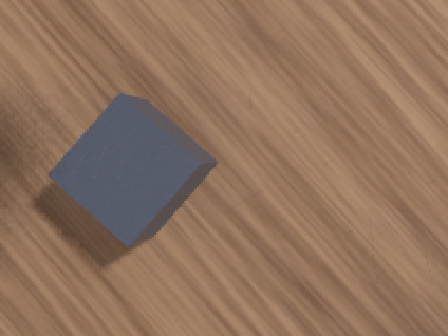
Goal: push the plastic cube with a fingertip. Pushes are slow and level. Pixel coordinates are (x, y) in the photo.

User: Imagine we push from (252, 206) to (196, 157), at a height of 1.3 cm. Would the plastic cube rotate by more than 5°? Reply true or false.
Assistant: true
